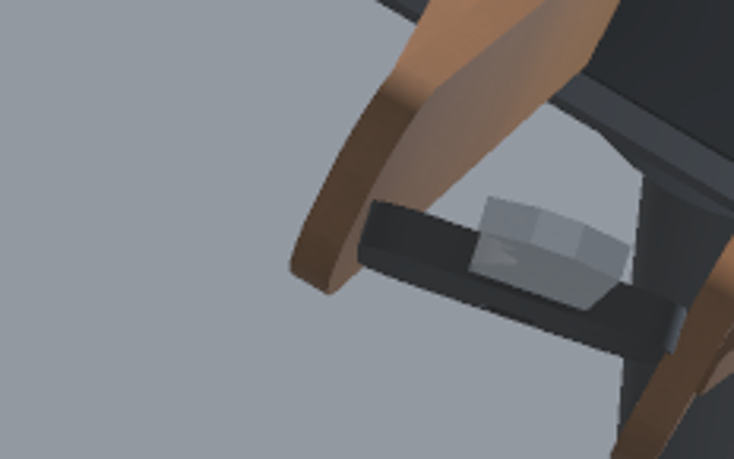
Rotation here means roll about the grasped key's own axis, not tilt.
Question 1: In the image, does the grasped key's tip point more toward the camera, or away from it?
toward
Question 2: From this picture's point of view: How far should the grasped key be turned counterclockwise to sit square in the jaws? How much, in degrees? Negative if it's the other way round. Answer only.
-12
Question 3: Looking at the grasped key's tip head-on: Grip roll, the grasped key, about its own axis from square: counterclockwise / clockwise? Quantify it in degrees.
counterclockwise, 12 degrees
